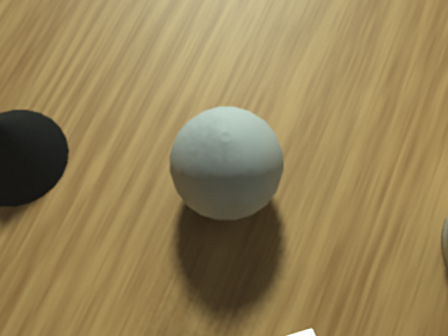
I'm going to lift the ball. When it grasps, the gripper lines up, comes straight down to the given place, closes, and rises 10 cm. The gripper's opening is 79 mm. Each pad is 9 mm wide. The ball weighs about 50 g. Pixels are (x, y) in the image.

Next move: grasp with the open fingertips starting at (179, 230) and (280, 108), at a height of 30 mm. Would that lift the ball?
Yes.
